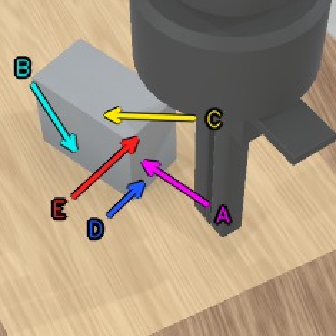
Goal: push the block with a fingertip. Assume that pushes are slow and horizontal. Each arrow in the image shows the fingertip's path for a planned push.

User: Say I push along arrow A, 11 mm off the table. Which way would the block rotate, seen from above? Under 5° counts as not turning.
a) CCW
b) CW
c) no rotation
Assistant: c

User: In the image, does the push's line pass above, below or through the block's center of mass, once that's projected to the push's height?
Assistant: Through it

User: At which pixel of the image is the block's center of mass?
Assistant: (106, 119)

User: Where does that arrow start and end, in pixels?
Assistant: From (206, 204) to (144, 162)
